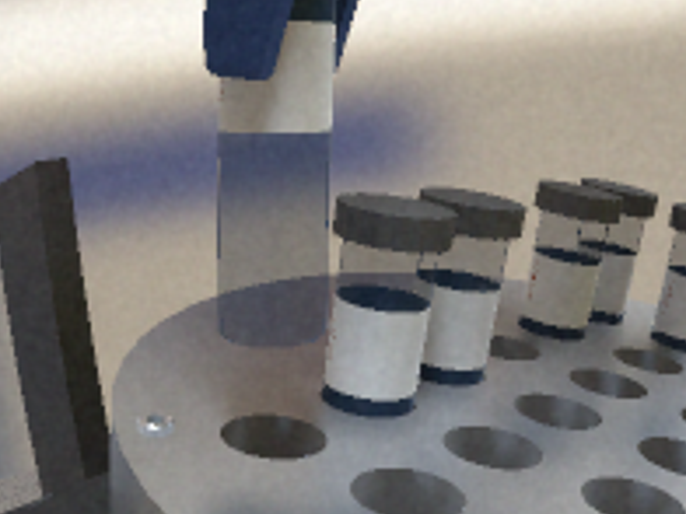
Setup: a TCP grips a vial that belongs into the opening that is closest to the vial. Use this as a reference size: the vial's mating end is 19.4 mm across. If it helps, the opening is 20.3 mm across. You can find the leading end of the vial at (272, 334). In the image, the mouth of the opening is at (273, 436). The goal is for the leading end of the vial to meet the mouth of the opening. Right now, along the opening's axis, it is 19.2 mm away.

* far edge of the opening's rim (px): (275, 415)
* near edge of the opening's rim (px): (272, 459)
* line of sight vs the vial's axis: 74.5°
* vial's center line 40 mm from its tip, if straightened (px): (301, 112)
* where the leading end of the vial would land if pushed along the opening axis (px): (263, 432)
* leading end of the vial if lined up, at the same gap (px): (284, 338)

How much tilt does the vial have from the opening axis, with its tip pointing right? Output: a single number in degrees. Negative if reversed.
6.4

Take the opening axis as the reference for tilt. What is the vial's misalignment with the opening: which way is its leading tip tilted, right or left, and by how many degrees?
Right, 6.4 degrees

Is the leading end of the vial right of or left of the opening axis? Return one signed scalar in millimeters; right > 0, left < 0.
-2.1

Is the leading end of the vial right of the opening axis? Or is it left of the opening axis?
left

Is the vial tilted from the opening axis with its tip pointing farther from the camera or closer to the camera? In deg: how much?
closer, 2.4°
